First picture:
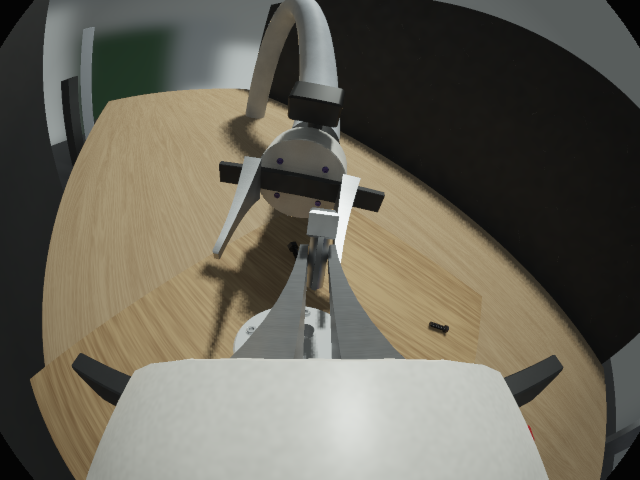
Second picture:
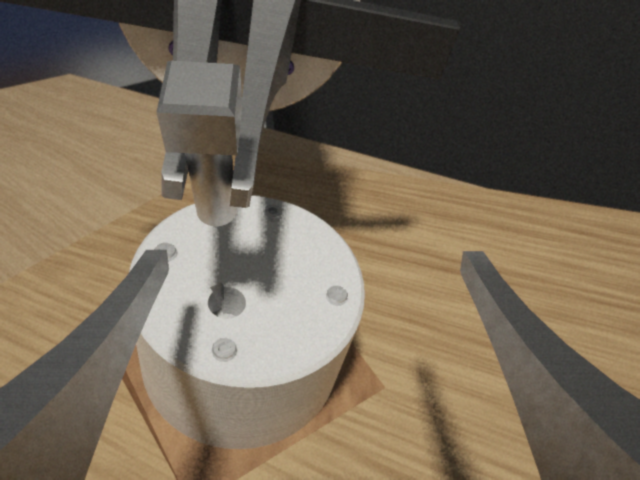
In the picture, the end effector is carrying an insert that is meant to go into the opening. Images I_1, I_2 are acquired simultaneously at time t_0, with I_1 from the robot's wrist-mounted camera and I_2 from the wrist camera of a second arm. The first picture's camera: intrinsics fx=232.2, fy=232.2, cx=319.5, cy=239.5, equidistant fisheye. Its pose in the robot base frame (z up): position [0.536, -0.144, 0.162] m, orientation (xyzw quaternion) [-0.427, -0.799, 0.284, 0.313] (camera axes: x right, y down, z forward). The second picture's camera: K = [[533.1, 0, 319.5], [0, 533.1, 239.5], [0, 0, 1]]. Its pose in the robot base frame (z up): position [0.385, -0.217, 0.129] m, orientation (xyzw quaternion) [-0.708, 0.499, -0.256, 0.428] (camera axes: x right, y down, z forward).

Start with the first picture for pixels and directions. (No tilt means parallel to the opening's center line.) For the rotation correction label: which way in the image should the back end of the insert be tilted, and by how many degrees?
Left, 5°

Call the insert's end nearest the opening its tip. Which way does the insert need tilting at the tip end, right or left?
Right

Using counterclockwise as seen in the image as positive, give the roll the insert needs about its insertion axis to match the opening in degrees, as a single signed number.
33

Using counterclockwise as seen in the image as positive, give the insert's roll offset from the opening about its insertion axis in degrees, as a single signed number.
-33

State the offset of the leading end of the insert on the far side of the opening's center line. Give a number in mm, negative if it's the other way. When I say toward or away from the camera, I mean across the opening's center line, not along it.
-2.3

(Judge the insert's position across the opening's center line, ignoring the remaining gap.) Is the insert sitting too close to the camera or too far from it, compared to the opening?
Too close

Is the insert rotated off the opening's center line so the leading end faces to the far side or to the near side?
near side

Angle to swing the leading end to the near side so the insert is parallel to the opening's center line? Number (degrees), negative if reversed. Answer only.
-8

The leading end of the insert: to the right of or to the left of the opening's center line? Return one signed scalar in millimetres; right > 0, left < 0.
3.4

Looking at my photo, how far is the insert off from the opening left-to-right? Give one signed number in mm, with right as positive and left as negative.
+3.4 mm
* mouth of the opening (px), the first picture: (305, 329)
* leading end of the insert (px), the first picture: (313, 284)
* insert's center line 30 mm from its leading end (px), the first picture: (322, 219)
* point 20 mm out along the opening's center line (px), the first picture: (306, 300)
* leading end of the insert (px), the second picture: (216, 209)
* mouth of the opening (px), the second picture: (226, 302)
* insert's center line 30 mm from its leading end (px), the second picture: (202, 103)
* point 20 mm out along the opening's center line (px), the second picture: (230, 252)
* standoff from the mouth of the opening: 31.2 mm
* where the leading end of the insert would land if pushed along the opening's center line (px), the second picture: (214, 294)
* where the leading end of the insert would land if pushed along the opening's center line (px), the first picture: (311, 333)

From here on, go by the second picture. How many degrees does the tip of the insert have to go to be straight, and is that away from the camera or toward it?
8°, toward the camera

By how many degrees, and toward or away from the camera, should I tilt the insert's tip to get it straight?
8 degrees, toward the camera.

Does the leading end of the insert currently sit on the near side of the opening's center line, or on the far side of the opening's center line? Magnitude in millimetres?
far side, 2.5 mm

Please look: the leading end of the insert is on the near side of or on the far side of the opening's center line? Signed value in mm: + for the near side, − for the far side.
-2.5
